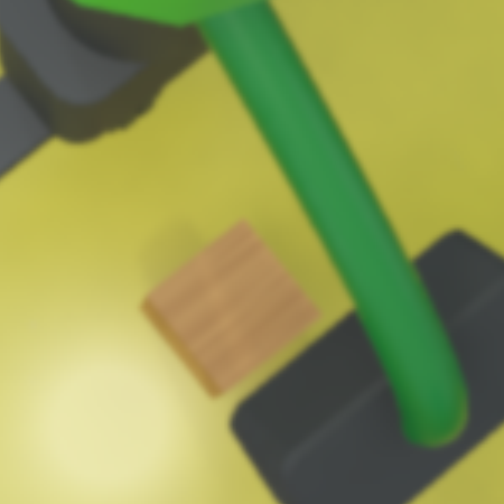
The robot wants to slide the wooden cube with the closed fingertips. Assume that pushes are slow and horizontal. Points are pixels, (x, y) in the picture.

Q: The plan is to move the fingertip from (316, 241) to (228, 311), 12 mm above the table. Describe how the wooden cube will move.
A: It slides along with almost no turn.
